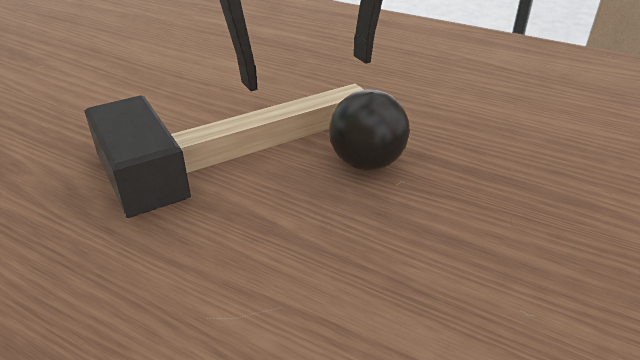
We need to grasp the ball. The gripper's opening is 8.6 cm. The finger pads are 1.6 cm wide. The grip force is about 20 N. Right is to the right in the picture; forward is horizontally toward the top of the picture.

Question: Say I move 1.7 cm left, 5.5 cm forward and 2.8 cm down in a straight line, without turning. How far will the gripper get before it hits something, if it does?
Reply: All the way
